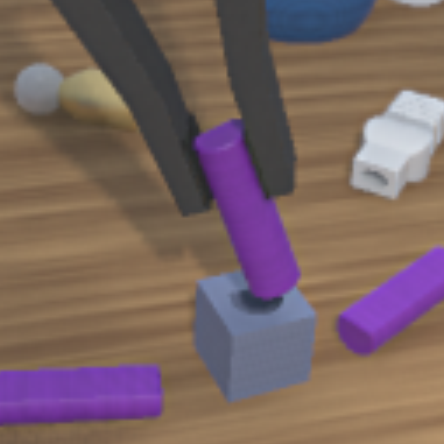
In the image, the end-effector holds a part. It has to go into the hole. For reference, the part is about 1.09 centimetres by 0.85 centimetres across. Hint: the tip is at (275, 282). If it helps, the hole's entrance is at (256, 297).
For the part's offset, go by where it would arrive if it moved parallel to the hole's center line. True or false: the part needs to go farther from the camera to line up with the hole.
True
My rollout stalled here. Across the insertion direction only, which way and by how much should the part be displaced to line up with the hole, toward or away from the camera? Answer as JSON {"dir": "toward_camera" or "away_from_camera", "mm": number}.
{"dir": "away_from_camera", "mm": 7.3}
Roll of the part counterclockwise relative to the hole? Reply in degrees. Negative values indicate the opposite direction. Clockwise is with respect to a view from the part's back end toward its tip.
1.0
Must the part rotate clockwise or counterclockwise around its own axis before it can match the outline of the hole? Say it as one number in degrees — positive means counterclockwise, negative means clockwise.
-1.0
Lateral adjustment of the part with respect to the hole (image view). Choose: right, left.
Left
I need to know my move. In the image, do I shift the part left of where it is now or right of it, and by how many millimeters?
Left of it, 3.6 mm
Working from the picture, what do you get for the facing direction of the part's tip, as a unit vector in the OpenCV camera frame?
[0.28, 0.82, 0.50]
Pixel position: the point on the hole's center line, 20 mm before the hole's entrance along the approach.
(262, 220)
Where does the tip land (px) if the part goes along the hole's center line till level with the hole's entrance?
(271, 321)
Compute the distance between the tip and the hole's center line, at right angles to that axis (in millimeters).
8.2
